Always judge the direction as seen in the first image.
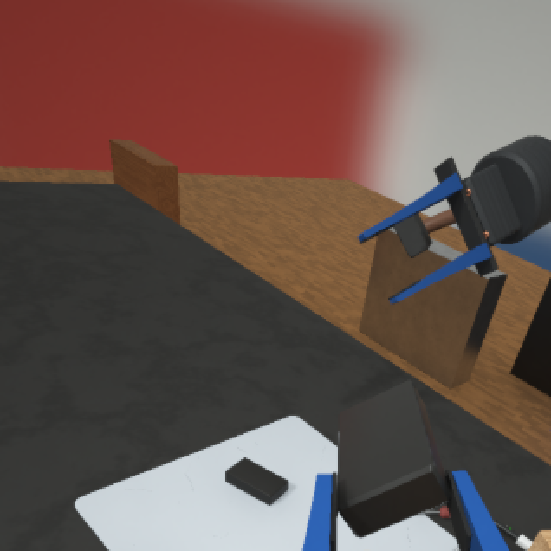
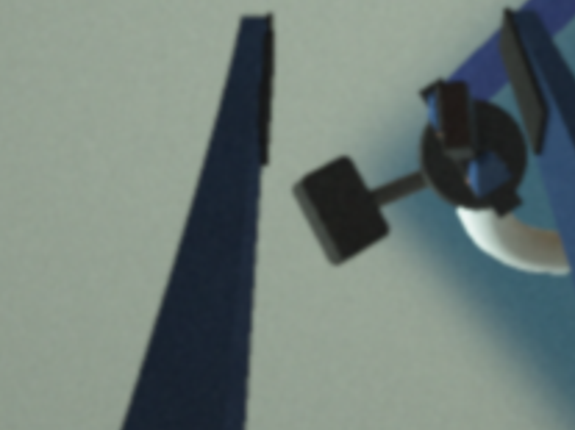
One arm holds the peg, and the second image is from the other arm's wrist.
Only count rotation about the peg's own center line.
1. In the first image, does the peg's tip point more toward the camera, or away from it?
away
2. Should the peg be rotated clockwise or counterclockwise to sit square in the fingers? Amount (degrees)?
28 degrees clockwise
